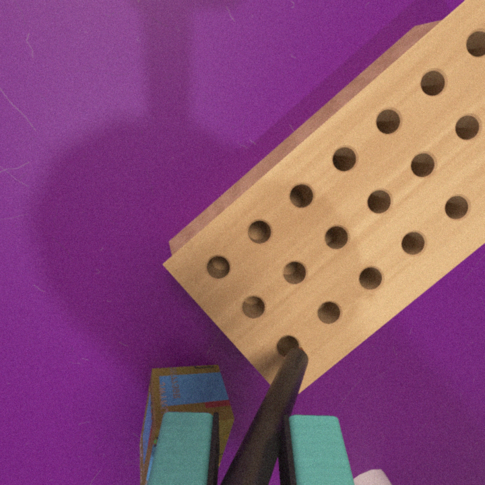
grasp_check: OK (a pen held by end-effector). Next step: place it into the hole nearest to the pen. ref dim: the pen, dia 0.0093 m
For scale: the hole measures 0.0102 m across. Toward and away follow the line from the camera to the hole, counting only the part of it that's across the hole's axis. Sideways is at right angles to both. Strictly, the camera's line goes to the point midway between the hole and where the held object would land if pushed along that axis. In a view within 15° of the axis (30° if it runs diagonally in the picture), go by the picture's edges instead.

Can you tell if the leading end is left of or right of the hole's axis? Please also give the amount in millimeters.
5.4 mm right
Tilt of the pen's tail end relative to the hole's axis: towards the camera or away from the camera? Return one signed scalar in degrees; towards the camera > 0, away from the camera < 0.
7.9
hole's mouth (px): [288, 347]
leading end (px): [301, 348]
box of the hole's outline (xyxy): [277, 336, 299, 358]
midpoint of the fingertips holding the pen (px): [249, 432]
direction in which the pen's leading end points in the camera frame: [0.34, -0.08, 0.94]
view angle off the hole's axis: 25.0°
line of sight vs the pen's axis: 24.8°
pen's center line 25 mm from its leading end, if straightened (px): [314, 377]
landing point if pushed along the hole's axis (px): [300, 345]
